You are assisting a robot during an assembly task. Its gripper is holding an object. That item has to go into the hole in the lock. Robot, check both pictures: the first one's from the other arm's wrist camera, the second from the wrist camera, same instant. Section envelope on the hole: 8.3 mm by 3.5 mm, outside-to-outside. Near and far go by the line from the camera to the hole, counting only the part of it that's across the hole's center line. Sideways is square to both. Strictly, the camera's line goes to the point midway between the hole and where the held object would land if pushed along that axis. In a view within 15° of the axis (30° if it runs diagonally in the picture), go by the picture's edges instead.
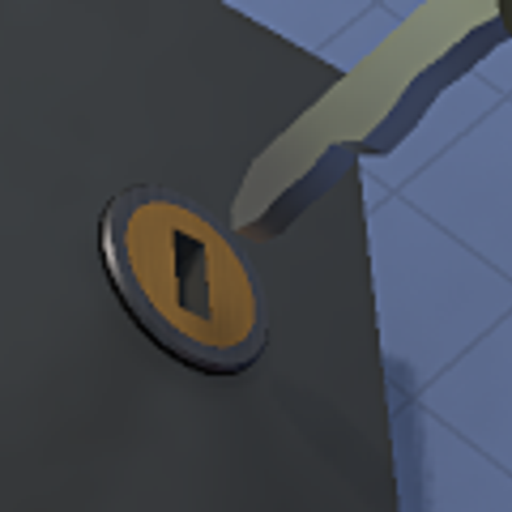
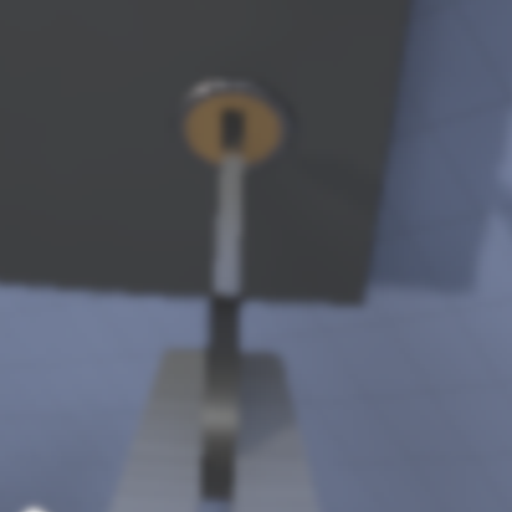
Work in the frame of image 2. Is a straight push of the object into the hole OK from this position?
Yes. It's lined up and straight, so guide it straight in.
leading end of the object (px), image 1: (245, 226)
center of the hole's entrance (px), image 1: (191, 274)
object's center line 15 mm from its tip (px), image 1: (370, 114)
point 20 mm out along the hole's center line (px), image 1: (352, 129)
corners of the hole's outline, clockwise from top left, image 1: (171, 226), (204, 243), (211, 323), (177, 307)
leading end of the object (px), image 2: (232, 161)
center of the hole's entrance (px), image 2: (232, 130)
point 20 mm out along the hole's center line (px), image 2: (227, 228)
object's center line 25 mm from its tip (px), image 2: (225, 294)
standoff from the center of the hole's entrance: 6.9 mm
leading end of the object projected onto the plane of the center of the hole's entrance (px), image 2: (233, 129)
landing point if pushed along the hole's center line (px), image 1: (192, 273)

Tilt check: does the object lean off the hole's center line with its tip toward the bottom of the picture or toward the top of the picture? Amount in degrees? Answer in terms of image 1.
0.0°
